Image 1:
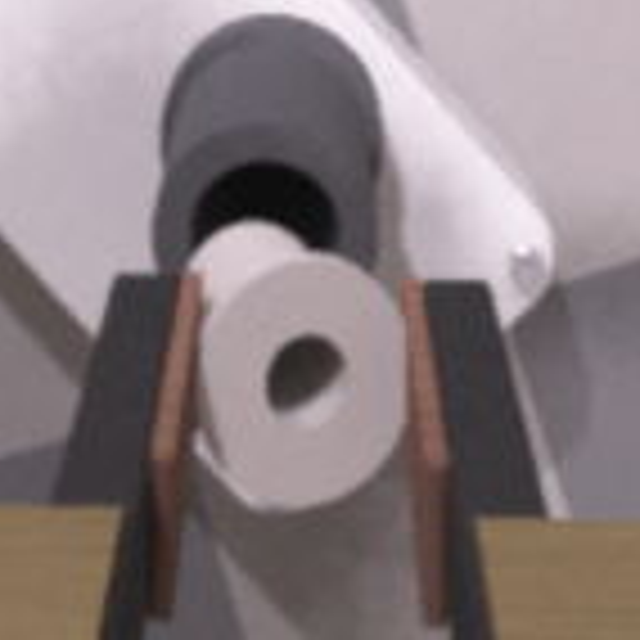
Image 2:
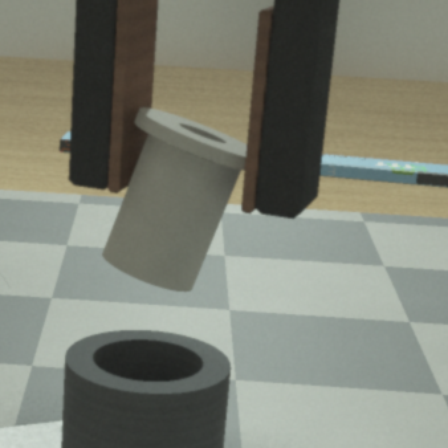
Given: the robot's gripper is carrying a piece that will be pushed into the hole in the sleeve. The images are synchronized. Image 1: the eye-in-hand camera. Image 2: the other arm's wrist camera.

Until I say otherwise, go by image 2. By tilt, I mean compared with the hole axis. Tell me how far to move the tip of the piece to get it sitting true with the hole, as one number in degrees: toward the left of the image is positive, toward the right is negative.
-18°
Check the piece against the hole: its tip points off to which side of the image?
Left
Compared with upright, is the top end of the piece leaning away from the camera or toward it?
away
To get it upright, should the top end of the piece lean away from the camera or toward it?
toward
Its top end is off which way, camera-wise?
Away from the camera.
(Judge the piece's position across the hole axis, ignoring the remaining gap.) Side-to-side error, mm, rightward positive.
-1 mm
